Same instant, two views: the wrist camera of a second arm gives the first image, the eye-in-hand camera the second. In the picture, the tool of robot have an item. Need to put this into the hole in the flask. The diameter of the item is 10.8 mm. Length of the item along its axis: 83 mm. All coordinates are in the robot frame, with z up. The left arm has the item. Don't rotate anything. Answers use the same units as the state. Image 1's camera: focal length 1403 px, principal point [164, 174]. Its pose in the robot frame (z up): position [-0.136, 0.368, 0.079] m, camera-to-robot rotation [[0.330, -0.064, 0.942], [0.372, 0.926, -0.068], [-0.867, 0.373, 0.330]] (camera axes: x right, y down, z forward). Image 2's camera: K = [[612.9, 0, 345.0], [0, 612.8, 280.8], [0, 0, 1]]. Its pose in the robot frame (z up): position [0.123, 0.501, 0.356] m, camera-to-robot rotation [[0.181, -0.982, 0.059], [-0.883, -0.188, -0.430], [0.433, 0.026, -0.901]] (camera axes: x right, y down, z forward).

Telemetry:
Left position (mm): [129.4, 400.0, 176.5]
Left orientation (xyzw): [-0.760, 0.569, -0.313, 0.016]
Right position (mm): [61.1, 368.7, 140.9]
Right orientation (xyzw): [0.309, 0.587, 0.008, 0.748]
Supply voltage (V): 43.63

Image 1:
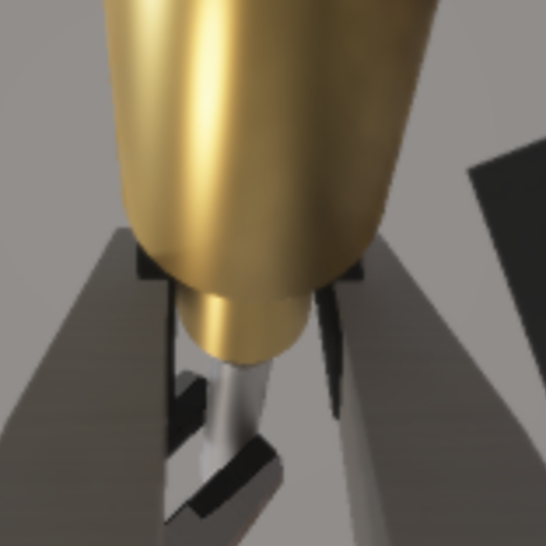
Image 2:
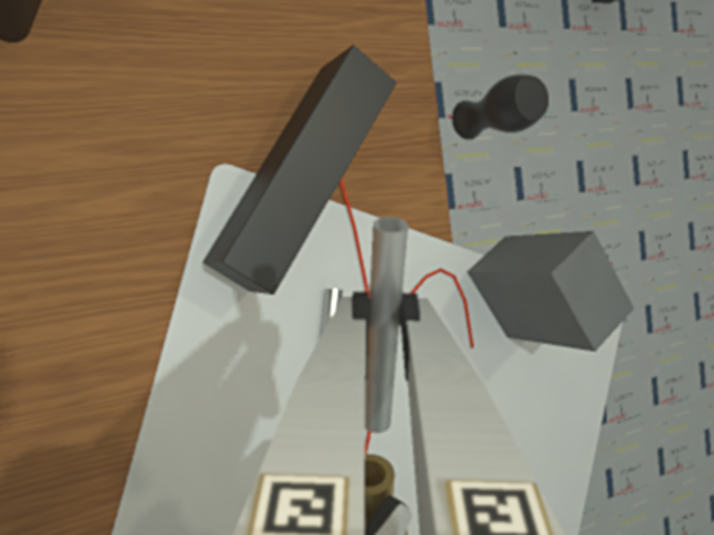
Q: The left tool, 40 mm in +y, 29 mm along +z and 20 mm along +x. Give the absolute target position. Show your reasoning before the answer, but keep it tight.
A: Now at [129.4, 400.0, 176.5]
Move by [20.0, 40.0, 29.0]
x: 129.4 + 20.0 = 149.4
y: 400.0 + 40.0 = 440.0
z: 176.5 + 29.0 = 205.5
Answer: [149.4, 440.0, 205.5]
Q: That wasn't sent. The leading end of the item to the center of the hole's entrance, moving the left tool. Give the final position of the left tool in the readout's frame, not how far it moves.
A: [107.8, 393.5, 166.9]
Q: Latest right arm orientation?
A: [0.309, 0.587, 0.008, 0.748]
